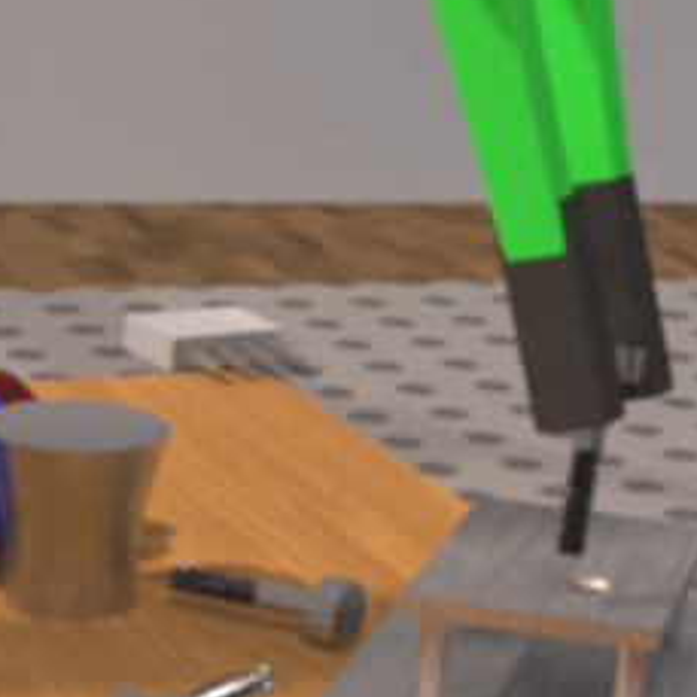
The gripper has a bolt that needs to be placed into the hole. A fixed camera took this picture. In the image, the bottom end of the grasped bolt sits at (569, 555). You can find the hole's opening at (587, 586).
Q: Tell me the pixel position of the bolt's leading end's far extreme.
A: (569, 554)

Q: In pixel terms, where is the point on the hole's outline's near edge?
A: (587, 592)

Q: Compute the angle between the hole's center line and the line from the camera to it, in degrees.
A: 71°

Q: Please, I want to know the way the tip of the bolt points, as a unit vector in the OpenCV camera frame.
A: [-0.18, 0.98, 0.07]

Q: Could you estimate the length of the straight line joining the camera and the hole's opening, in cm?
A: 54.5 cm

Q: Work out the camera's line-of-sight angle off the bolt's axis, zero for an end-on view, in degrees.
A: 83°

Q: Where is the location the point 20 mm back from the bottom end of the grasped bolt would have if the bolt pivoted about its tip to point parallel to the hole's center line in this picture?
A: (578, 450)

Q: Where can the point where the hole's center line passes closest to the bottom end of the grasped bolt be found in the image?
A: (592, 539)

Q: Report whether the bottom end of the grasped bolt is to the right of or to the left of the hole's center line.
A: Left

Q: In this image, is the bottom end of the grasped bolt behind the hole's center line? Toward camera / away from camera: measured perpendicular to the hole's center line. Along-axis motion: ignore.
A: No

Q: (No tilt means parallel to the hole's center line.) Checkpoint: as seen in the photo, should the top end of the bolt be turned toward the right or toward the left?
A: left

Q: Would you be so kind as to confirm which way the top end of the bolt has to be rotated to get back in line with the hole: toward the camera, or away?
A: Toward

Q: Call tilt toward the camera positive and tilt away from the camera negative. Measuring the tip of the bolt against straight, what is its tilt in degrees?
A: +12°

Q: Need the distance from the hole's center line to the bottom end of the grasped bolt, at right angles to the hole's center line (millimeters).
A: 11.2 mm
